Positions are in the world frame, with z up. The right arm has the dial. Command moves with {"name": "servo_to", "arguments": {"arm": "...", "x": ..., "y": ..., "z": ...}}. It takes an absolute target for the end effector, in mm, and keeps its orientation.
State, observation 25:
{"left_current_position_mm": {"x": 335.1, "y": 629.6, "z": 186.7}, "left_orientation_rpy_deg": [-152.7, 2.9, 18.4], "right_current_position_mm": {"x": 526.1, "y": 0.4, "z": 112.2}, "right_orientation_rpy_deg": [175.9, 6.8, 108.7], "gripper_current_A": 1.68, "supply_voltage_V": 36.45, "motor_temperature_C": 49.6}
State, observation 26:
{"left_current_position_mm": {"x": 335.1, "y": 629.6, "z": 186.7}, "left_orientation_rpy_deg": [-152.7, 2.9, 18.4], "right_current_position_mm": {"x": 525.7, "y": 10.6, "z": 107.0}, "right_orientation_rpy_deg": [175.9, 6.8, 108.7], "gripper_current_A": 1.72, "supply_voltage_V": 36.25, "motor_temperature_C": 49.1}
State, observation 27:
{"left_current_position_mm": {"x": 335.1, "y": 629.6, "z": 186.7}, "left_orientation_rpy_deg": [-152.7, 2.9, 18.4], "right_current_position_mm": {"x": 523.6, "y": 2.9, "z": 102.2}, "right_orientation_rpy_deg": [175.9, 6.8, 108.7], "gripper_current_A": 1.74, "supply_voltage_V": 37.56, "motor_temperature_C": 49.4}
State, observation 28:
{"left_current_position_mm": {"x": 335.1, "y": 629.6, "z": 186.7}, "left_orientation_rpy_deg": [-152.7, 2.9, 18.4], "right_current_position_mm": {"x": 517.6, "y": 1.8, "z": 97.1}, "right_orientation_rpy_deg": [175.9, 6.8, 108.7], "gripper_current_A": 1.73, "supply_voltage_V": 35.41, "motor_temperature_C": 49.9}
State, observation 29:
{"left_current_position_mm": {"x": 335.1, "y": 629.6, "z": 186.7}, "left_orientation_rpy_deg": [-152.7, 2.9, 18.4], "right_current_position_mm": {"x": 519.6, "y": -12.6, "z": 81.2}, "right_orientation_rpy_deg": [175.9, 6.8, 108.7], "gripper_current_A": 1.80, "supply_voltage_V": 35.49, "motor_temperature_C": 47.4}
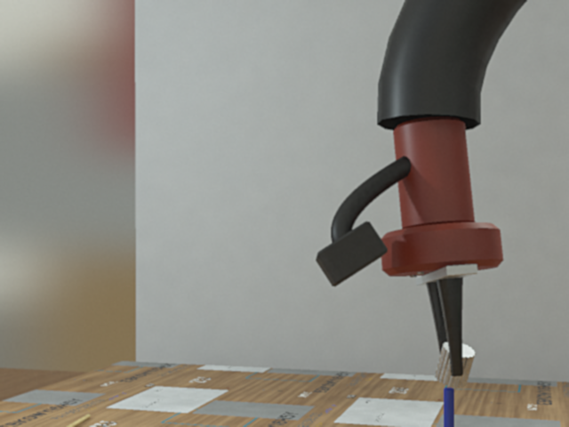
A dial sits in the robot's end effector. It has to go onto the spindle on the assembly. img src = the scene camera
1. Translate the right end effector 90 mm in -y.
{"name": "servo_to", "arguments": {"arm": "right", "x": 519.6, "y": -102.6, "z": 81.2}}
